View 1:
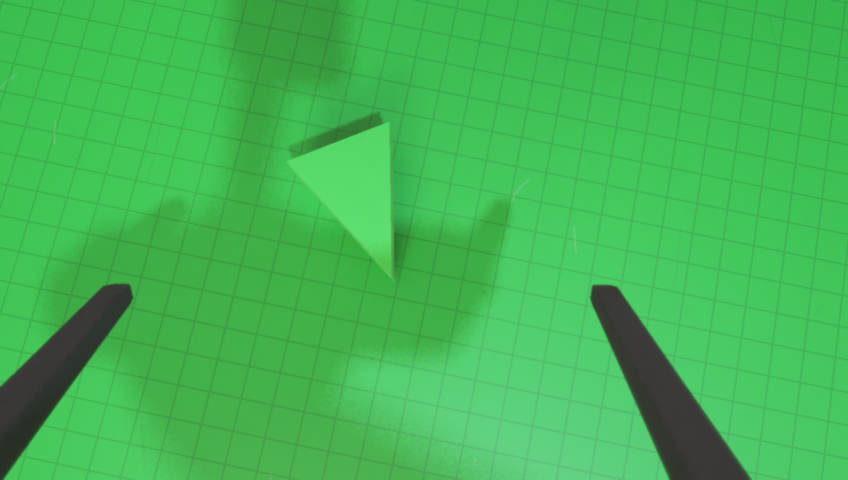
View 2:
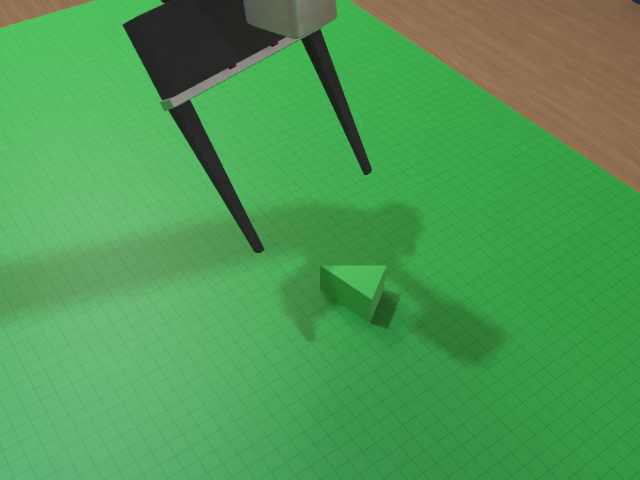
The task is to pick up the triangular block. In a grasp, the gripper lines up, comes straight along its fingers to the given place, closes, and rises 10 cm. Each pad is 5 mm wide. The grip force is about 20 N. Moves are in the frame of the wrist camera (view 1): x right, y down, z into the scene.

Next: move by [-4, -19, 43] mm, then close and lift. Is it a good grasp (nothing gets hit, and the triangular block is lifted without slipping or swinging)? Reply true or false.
false

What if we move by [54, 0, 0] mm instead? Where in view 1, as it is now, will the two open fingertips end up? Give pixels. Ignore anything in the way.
[387, 291] and [843, 292]

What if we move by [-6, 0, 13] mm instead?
[130, 286] and [548, 287]

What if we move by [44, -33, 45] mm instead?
[361, 162] and [701, 163]

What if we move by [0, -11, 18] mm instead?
[166, 241] and [571, 241]

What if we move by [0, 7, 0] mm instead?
[131, 323] and [590, 323]
